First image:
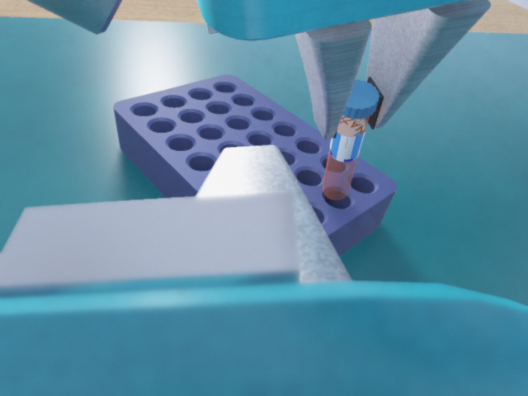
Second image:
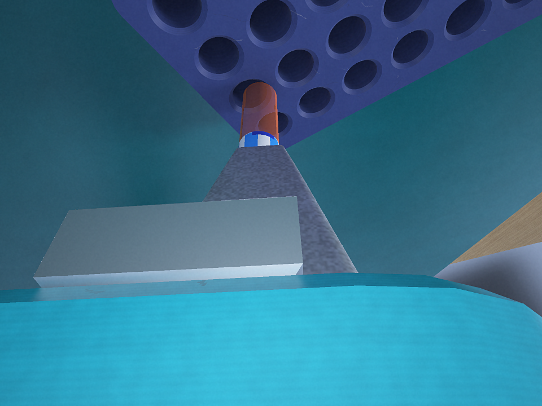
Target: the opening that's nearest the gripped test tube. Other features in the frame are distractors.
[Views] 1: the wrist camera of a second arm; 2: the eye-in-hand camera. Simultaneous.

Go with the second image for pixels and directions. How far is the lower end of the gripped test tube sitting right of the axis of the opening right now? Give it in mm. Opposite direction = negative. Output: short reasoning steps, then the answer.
Tip at (259, 96), opening at (250, 97)
Gap along the axis ≈ 2.0 mm
Pushed straight in, it lands at (259, 93)
Its miss has a component of 9.1 px right
Scale that way ≈ 2.27 px/mm
Offset = 9.1 / 2.27 = 4.0 mm
=> 4.0
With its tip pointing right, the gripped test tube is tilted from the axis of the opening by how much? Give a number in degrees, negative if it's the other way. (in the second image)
10
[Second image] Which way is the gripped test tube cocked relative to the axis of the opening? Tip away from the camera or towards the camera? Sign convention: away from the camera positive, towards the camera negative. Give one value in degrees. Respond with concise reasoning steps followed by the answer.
Tip at (259, 96)
30 mm back along its center line: (259, 138)
If it were straight, that would be at (275, 148)
The difference has a component of 11.7 px towards the camera
At about 1.71 px/mm, that's 11.7 / 1.71 = 6.8 mm
Its tail end leans asin(6.8 / 30) = 13° that way, so its tip points away from the camera
=> 13
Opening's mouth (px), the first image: (338, 197)
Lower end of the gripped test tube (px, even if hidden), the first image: (335, 190)
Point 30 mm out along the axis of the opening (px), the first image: (352, 155)
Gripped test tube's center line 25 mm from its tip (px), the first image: (341, 163)
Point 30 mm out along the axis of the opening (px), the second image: (265, 148)
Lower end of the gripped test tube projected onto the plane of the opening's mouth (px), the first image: (334, 193)
